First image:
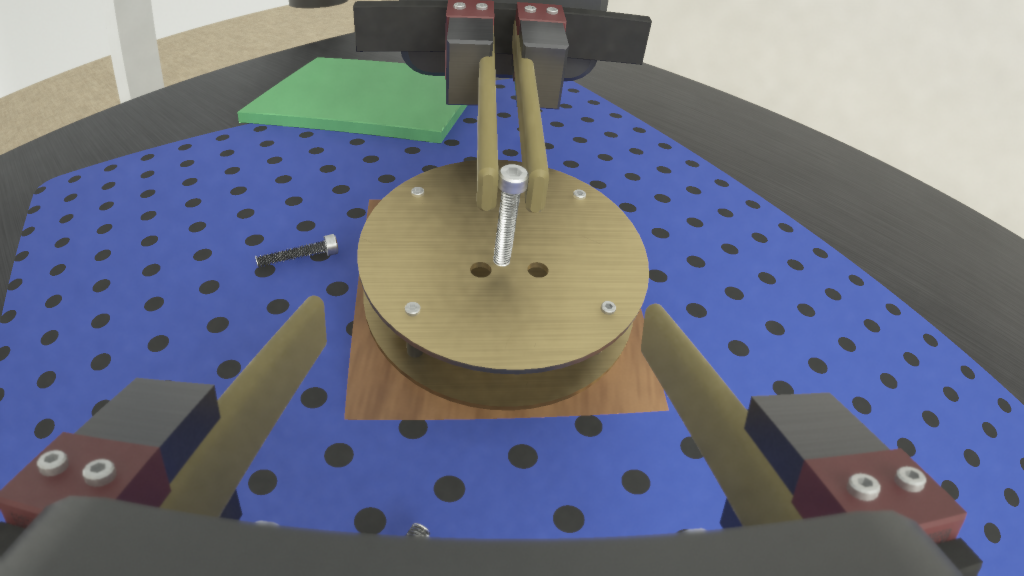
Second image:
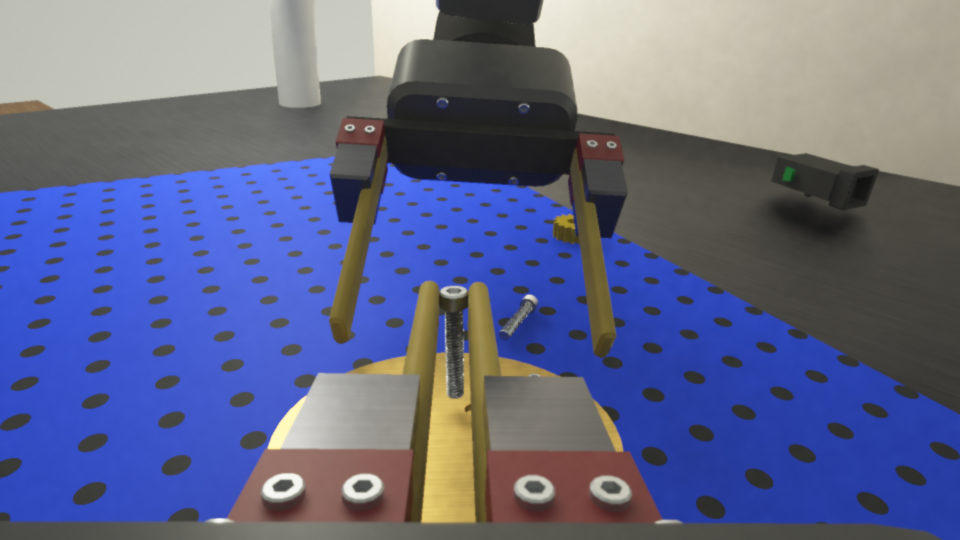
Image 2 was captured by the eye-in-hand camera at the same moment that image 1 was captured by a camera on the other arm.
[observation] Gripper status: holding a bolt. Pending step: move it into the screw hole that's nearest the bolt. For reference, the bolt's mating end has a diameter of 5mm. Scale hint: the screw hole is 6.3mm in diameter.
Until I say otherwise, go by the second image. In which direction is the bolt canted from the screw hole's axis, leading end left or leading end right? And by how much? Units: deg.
right, 1°

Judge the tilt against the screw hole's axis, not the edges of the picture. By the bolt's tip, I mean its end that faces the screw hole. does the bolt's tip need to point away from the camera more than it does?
no

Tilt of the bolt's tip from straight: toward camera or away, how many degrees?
Away, 2°
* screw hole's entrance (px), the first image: (480, 269)
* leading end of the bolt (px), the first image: (501, 261)
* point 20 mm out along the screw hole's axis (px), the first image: (484, 218)
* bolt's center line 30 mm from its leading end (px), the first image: (513, 176)
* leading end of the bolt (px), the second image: (455, 394)
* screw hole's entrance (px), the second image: (475, 409)
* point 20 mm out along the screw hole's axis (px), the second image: (477, 345)
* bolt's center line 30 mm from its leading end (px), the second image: (453, 295)
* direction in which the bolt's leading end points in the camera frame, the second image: [0.00, 0.94, 0.35]
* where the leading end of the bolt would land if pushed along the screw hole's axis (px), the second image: (455, 408)
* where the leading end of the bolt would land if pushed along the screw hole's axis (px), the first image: (500, 271)
